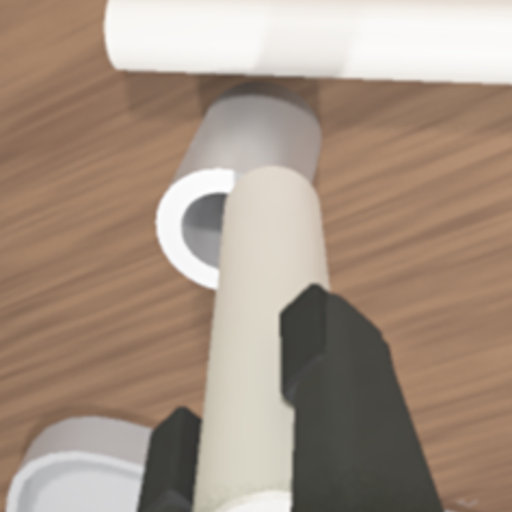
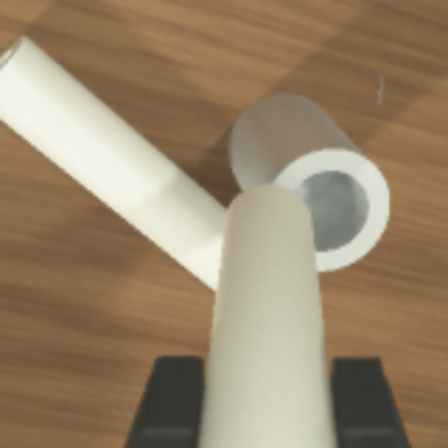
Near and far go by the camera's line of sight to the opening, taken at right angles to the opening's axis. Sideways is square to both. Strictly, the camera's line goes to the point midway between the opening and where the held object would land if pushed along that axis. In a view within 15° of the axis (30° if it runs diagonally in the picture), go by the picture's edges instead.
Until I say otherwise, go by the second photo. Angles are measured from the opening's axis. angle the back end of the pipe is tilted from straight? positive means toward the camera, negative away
+7.3°
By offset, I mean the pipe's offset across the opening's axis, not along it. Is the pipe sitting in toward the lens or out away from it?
in
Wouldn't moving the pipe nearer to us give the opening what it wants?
No
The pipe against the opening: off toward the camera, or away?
toward the camera
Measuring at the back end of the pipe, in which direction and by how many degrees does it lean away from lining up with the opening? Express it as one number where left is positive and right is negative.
+9.7°
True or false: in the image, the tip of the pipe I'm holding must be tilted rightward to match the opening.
False
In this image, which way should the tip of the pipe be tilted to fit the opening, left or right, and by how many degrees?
Left, 9.7 degrees
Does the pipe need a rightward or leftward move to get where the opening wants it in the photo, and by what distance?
Rightward, 10.2 mm
